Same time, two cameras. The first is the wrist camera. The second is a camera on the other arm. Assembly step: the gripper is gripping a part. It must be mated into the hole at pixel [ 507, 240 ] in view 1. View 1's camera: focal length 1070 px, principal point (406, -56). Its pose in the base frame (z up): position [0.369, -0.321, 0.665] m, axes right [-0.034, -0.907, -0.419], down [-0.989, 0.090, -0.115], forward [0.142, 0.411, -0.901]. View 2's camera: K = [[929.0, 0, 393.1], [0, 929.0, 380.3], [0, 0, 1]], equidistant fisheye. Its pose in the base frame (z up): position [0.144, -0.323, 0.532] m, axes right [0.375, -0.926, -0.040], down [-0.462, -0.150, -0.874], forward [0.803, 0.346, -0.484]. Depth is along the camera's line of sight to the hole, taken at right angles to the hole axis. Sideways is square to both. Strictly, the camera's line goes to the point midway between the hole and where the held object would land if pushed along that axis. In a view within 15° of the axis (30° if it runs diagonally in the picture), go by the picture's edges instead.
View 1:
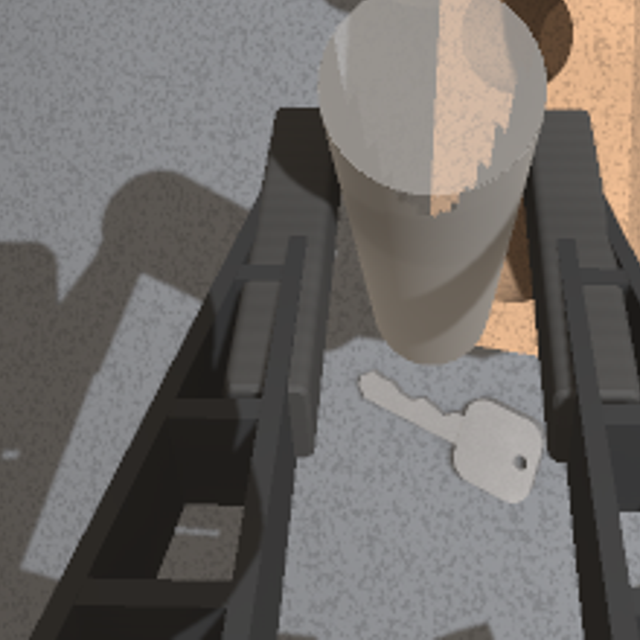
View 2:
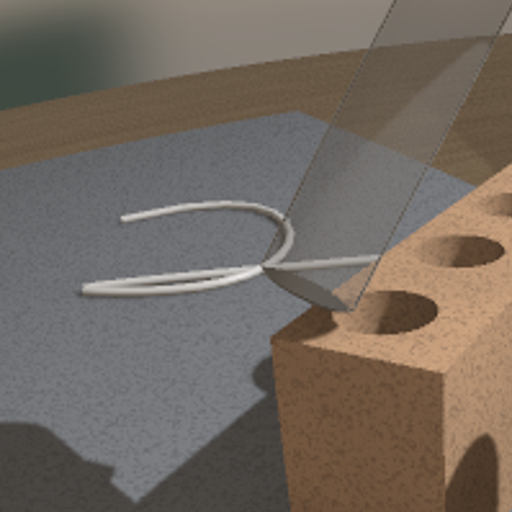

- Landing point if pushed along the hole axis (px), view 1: (447, 296)
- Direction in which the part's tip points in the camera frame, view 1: [0.02, 0.48, 0.88]
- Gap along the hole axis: 9 mm
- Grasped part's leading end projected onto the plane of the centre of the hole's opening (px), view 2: (309, 324)
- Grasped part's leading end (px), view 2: (306, 289)
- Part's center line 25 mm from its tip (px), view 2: (353, 197)
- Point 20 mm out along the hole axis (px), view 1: (475, 253)
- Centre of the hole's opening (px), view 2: (385, 311)
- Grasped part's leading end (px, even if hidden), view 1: (431, 304)
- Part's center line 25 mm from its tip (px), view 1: (431, 280)
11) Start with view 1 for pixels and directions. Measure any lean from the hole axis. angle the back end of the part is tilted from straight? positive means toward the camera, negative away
+30.0°
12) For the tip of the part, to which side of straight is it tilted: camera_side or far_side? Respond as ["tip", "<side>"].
["tip", "far_side"]
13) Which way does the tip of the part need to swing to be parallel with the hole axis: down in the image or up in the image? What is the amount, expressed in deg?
10.0° up
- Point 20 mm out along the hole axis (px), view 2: (381, 236)
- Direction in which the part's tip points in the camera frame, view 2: [-0.45, 0.85, 0.26]
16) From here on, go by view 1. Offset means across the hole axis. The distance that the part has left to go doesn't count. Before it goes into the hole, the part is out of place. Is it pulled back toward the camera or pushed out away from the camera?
Pushed out
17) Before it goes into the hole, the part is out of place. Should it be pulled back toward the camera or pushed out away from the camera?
Pulled back
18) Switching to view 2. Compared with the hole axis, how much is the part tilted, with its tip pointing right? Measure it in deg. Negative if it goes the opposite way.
-30.1
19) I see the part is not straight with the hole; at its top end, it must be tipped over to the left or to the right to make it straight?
It must be tipped to the left.
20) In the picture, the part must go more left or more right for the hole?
More right
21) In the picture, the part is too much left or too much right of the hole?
Too much left
